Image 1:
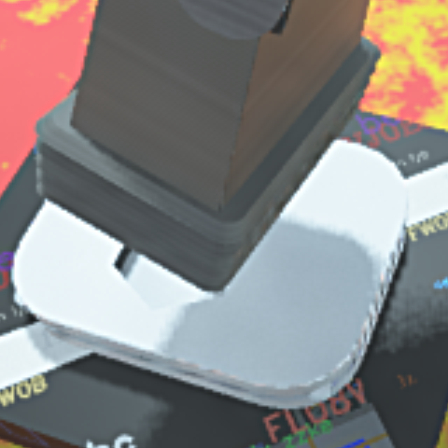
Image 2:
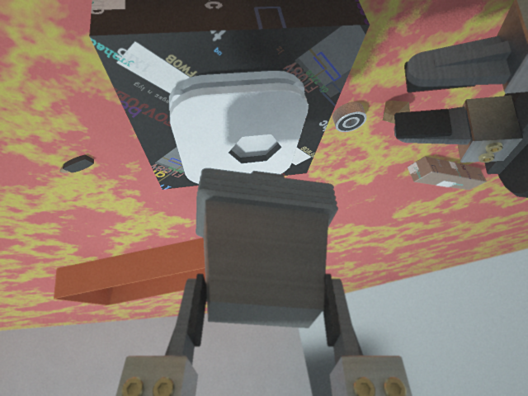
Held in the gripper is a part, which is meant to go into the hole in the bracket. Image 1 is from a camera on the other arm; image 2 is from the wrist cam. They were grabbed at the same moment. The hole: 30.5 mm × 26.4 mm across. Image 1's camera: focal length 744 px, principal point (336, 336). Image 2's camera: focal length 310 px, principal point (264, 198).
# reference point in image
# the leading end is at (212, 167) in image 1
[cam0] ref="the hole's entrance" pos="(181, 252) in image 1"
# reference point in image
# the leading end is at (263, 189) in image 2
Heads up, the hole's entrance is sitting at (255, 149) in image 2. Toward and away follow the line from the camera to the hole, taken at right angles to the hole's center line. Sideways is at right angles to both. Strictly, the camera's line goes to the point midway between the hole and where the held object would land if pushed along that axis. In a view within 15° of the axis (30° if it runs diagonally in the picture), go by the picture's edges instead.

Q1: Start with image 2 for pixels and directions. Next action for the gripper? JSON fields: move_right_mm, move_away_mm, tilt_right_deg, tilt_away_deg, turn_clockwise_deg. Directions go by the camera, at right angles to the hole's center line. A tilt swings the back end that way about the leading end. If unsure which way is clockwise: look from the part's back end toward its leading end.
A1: {"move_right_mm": -0.4, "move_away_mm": 13.1, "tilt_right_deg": 8, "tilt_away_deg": 18, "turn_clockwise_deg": -7}
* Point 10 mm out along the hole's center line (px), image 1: (170, 225)
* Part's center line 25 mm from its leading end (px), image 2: (263, 232)
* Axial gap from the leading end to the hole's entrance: 31.1 mm
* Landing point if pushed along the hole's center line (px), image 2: (253, 136)
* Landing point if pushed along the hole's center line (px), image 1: (238, 260)
